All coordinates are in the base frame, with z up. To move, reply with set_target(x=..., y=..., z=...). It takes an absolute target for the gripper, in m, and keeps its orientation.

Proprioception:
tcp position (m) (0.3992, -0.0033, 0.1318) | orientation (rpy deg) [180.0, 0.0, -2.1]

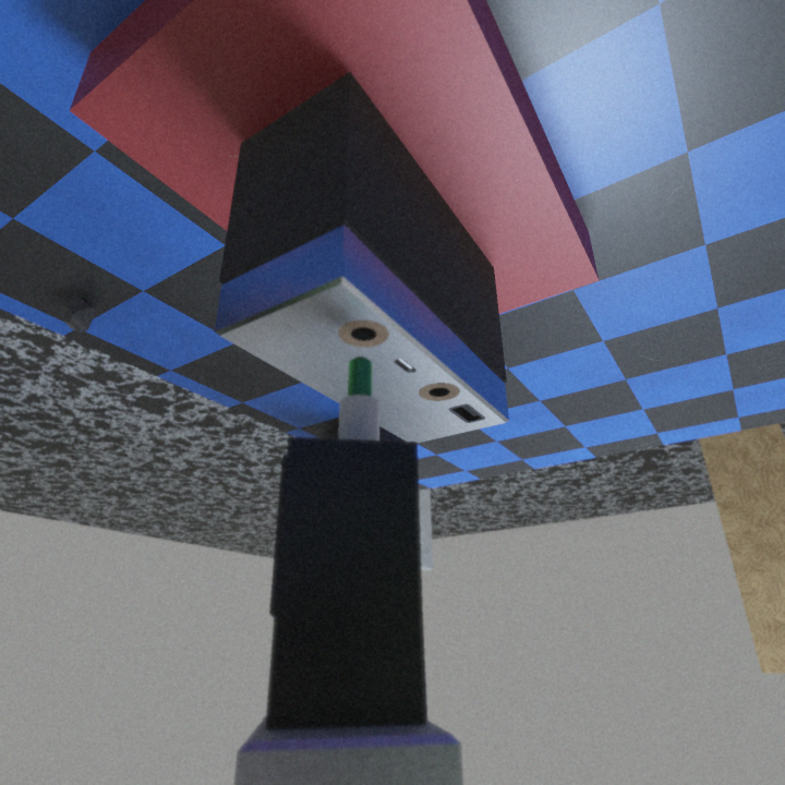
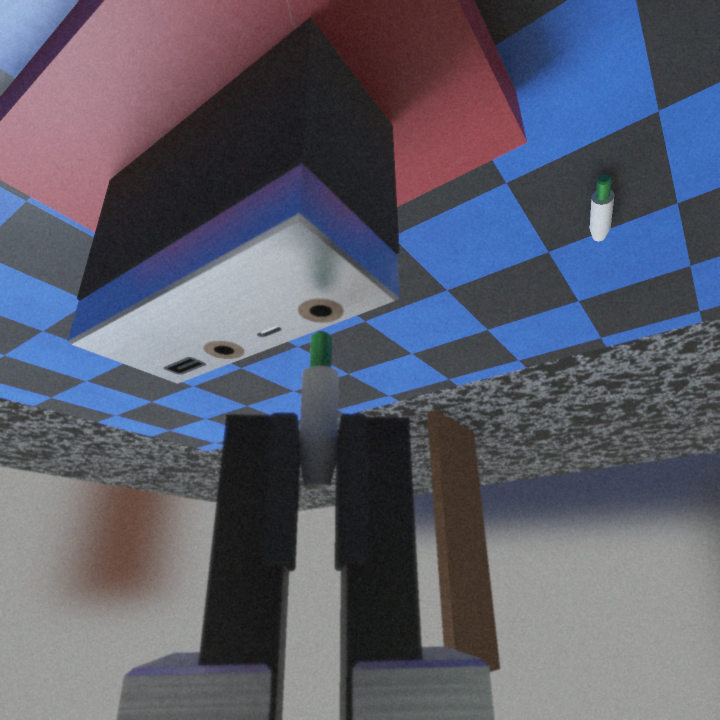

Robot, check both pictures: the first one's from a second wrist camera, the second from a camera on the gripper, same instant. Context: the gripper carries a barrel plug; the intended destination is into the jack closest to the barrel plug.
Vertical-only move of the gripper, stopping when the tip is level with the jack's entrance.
set_target(x=0.3992, y=-0.0033, z=0.1243)
